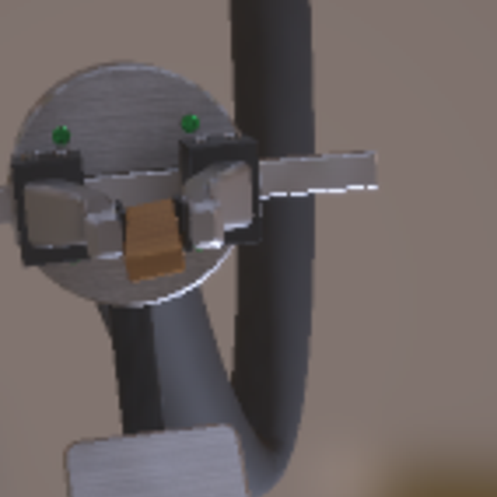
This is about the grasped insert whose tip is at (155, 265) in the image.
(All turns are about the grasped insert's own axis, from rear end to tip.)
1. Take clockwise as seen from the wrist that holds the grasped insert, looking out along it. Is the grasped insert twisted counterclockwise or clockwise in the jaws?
clockwise

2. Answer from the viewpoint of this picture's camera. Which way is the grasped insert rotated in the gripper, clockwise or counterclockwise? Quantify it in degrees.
counterclockwise, 7°

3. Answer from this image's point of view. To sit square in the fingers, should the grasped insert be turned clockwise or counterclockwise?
clockwise
